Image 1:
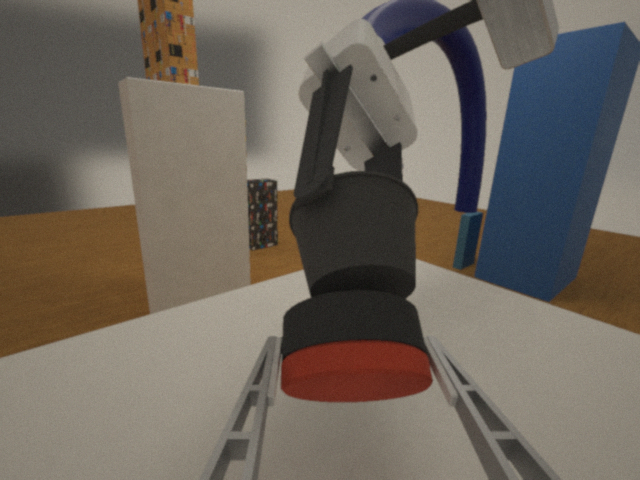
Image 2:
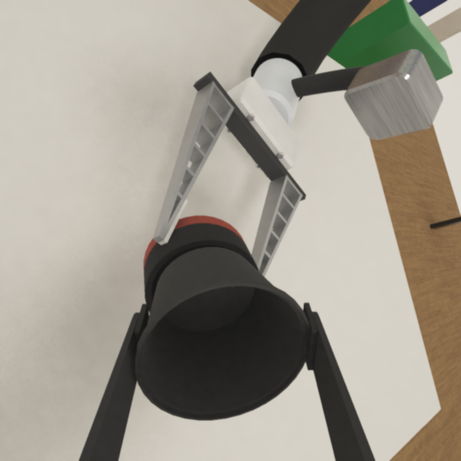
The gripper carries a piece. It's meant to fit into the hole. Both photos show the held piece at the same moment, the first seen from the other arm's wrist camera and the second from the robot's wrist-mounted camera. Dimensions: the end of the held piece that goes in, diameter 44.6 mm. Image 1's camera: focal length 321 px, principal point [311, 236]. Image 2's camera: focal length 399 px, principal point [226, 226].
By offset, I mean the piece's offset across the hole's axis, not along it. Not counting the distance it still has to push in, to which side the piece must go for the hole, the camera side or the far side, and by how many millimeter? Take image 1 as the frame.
To the far side, 3.5 mm.
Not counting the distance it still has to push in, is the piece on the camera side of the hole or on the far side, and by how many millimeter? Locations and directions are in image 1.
On the camera side, 3.5 mm.
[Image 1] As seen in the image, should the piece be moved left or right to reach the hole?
Left
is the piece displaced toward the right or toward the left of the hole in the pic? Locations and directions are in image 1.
toward the right
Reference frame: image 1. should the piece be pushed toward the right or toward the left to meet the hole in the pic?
toward the left
